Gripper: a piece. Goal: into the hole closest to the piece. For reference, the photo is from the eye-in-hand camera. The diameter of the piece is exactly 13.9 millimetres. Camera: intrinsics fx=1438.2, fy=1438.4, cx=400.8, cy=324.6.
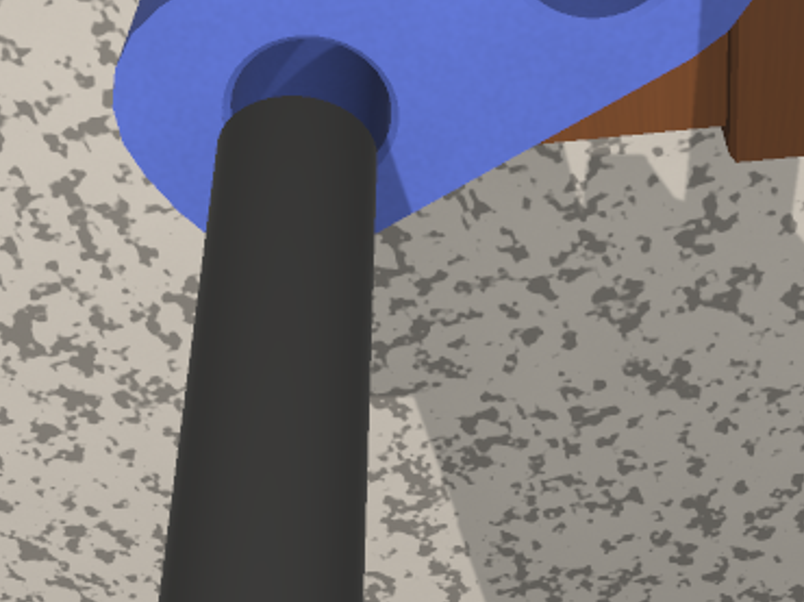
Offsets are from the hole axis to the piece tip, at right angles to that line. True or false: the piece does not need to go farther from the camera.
True
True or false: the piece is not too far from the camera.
False
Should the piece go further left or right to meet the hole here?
right
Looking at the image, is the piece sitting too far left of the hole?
Yes
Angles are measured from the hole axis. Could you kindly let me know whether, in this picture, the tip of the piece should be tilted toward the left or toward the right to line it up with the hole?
The tip should be tilted toward the right.
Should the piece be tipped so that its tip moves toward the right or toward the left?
Its tip should move toward the right.
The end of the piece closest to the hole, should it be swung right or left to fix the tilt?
It should be swung right.
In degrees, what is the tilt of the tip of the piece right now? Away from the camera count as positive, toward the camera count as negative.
-13°
